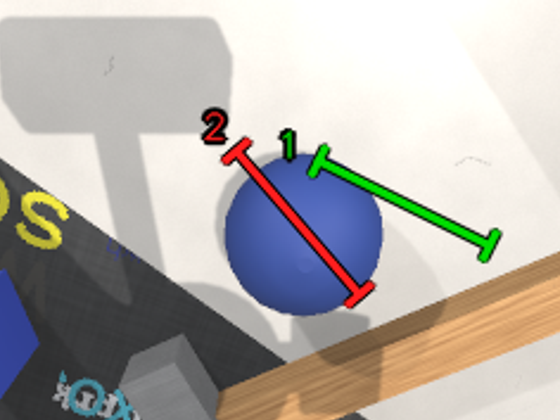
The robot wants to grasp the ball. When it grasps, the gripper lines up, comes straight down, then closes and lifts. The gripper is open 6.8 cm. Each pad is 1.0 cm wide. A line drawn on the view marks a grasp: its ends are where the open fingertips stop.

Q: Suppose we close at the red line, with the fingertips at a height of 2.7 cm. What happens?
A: It's held firmly, and lifts cleanly.
